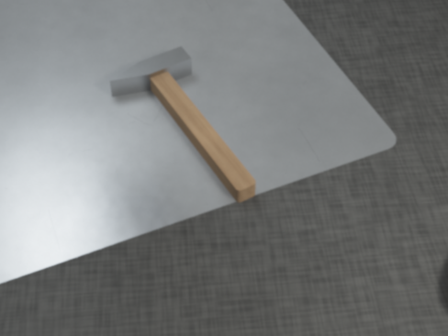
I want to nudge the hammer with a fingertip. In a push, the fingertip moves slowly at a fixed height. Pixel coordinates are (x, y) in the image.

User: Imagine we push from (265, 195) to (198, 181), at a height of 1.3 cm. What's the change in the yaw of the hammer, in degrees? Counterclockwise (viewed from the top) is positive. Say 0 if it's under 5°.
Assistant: -14
